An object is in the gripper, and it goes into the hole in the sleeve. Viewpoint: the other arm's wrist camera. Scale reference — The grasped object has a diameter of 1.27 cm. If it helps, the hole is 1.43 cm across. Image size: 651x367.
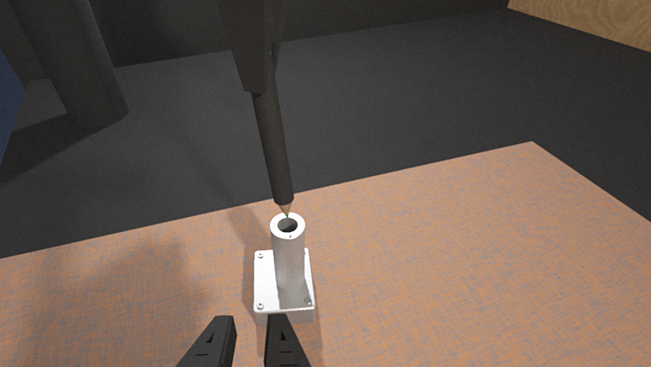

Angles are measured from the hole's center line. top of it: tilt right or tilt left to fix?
right
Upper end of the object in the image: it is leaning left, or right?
left
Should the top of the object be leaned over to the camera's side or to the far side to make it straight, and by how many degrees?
To the camera's side, 2.1 degrees.
